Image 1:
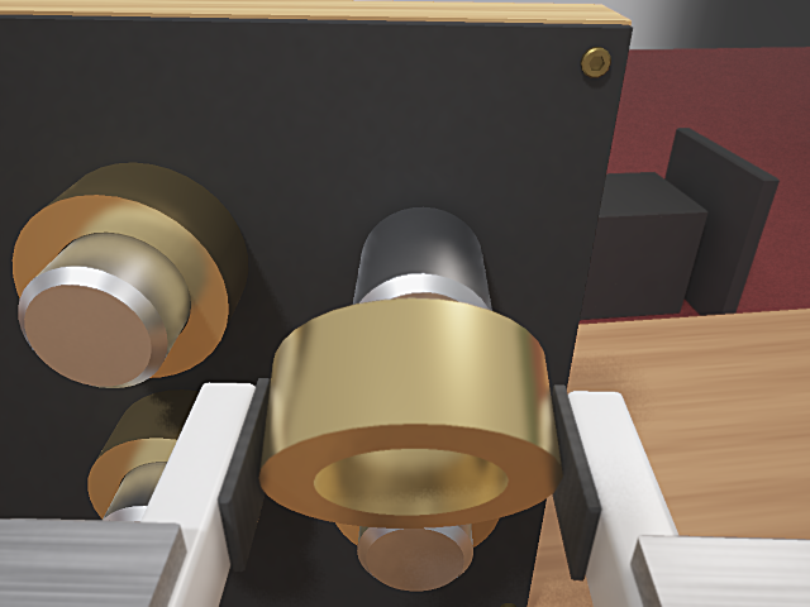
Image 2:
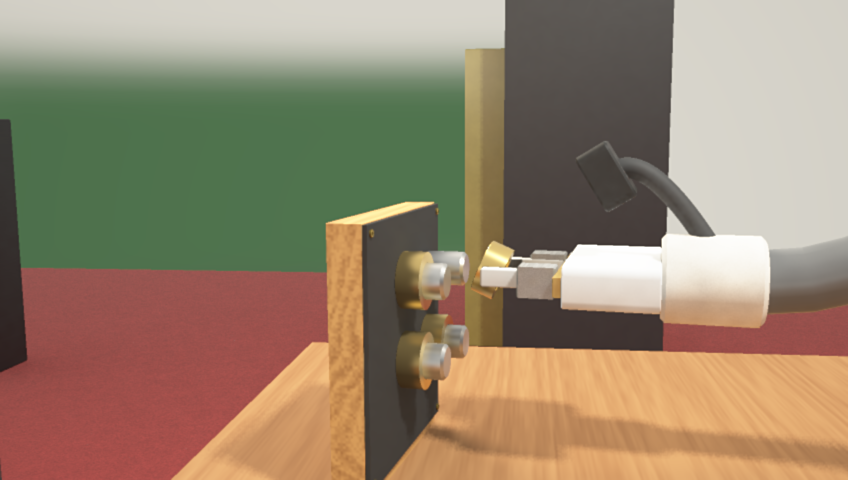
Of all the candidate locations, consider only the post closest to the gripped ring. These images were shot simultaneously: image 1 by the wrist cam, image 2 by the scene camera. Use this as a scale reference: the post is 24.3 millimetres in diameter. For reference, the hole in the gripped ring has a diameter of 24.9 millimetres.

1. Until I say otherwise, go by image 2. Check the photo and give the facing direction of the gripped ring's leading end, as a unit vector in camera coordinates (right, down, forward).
[-0.89, -0.42, 0.17]
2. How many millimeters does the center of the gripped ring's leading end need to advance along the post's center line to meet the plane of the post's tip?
12.3 mm
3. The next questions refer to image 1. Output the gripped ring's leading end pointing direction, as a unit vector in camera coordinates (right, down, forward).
[-0.01, -0.82, 0.57]
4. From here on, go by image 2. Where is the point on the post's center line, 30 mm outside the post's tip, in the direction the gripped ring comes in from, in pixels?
(507,270)
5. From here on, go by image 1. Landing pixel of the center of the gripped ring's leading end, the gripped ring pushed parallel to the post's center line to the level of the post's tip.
(410,327)
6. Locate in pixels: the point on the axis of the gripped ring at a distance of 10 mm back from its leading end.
(410,440)
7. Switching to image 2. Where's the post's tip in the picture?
(466,268)
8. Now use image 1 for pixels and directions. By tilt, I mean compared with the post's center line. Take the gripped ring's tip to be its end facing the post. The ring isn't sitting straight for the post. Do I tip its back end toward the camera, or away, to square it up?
Toward
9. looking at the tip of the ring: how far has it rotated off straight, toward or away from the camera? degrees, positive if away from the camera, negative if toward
-24°
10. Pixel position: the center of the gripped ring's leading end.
(409,374)
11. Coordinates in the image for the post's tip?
(421,345)
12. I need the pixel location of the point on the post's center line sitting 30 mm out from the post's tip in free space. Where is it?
(421,486)
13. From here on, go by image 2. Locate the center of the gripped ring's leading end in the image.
(482,265)
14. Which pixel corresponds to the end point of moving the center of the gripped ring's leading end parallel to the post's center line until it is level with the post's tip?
(465,264)
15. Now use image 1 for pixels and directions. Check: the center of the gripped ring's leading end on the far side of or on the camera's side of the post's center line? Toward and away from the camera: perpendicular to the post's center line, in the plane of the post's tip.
Camera's side
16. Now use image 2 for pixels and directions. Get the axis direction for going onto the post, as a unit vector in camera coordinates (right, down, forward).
[-0.96, -0.03, 0.28]
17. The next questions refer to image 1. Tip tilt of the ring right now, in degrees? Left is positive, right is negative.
+2°
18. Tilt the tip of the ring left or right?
Right
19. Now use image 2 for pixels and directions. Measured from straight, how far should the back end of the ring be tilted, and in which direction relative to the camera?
6°, toward the camera
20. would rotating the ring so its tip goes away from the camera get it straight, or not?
yes
